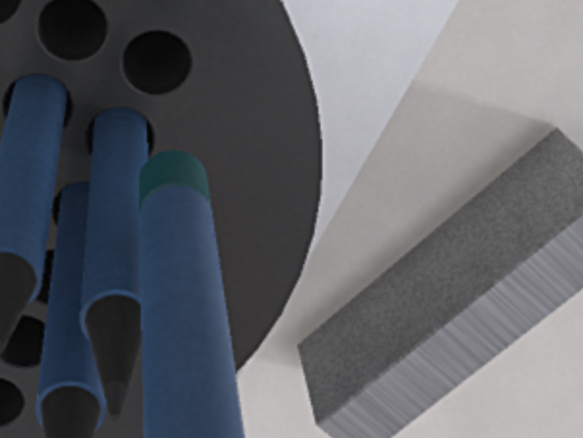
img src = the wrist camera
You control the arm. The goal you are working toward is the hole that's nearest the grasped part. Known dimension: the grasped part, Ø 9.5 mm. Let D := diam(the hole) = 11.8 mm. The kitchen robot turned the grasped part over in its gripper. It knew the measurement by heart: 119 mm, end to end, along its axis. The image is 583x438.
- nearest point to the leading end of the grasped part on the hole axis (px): [162, 163]
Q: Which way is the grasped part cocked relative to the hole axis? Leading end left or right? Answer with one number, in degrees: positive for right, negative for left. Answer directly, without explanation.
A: 0
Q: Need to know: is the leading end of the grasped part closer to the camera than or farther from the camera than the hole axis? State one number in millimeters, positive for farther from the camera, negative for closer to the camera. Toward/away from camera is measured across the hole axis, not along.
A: 2.3
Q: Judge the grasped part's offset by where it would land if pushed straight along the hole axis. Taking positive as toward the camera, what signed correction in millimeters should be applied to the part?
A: +2.3 mm
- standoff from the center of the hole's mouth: 38.8 mm
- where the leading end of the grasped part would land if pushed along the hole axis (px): [164, 75]
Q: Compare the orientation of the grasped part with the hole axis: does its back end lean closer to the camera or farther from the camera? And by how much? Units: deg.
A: closer, 1 deg
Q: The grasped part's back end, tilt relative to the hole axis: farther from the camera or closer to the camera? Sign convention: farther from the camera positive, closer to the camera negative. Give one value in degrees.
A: -1
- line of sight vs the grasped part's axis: 26 deg
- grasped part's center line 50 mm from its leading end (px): [191, 403]
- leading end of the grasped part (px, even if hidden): [172, 177]
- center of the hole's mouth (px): [156, 63]
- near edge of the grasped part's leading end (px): [170, 153]
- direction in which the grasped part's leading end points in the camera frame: [0.00, -0.39, 0.92]
